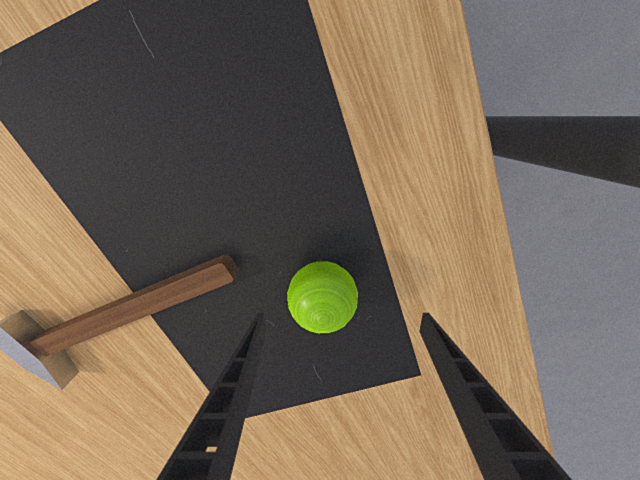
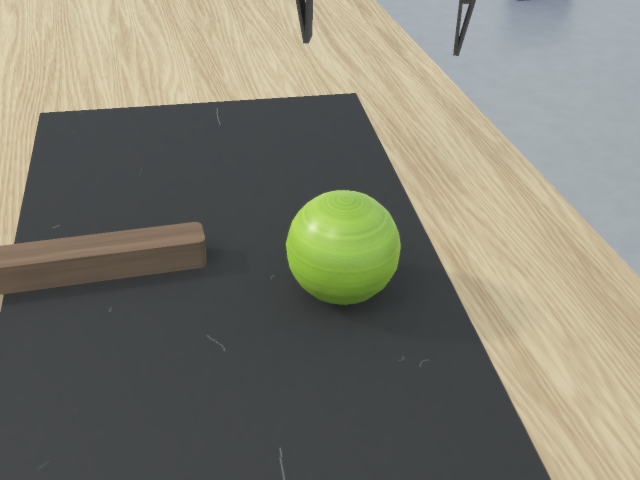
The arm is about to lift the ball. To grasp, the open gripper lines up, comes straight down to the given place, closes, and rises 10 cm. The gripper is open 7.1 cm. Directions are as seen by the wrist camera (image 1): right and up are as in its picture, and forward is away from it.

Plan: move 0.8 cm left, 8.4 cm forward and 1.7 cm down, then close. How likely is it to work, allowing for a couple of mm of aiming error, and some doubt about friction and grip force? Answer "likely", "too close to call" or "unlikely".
unlikely
